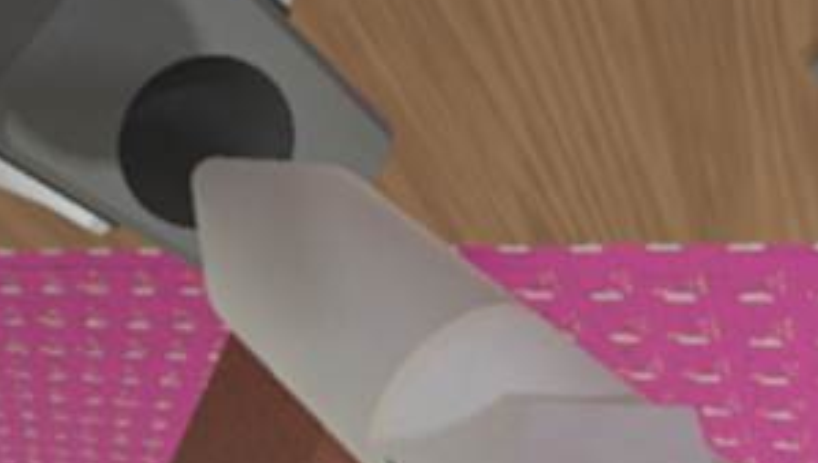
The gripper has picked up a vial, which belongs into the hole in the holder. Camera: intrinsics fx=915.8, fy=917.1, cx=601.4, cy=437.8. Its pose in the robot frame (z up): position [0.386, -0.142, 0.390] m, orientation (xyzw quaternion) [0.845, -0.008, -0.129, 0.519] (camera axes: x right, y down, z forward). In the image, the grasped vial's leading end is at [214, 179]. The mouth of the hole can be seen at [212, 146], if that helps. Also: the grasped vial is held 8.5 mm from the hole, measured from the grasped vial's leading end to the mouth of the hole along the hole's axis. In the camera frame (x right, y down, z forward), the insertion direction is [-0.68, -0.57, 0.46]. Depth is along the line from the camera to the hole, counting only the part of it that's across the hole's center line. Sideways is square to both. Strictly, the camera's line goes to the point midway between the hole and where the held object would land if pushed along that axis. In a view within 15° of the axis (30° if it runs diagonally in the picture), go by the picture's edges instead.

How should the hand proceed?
Shift the vial 3.7 mm up in the image and 1.9 mm away from the camera. Then slide it straight in.
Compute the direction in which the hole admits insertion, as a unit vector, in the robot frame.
[-0.83, -0.04, -0.55]
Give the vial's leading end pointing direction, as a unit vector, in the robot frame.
[-0.83, -0.04, -0.55]
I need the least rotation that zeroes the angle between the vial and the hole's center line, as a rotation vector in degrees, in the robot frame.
[0, 0, 0]
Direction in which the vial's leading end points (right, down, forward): [-0.68, -0.57, 0.46]
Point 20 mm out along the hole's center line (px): [275, 201]
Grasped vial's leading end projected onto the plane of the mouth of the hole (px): [188, 156]
